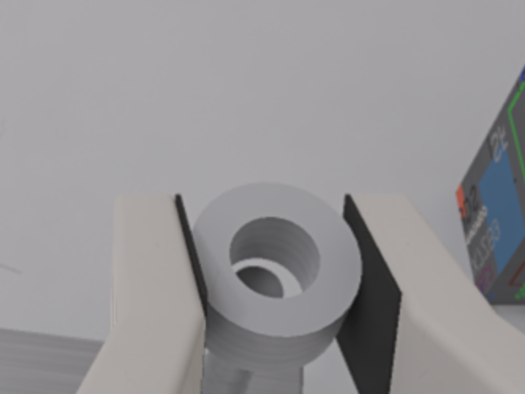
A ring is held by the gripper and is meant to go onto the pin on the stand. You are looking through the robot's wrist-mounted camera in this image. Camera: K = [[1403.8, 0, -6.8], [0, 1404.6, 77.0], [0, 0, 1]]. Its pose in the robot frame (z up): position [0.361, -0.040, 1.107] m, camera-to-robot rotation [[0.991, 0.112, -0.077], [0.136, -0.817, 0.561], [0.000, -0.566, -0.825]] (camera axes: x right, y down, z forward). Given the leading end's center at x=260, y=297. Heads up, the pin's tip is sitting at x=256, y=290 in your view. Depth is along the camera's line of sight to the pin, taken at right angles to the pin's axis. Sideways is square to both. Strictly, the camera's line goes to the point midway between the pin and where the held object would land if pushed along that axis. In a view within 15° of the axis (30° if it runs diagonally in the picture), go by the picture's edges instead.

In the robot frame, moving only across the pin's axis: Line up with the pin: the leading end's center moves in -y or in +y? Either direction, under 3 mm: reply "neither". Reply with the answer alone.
neither
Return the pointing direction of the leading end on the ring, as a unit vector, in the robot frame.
[0.00, 0.01, -1.00]
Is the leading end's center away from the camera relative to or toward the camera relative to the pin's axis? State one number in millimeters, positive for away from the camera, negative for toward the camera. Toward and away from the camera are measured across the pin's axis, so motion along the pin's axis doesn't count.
-0.9
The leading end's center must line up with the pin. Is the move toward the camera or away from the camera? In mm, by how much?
Away, 0.9 mm
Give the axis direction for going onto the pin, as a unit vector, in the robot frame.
[0.00, 0.00, -1.00]
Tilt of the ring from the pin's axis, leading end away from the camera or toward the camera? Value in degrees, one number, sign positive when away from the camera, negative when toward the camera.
0
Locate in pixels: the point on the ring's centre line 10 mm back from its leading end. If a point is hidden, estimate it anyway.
x=272, y=262
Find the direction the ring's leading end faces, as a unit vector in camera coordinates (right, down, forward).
[0.01, 0.56, 0.83]
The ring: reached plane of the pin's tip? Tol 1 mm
Yes
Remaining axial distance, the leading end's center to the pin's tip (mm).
0.2 mm
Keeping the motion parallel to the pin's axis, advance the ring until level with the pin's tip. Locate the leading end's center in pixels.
x=260, y=298
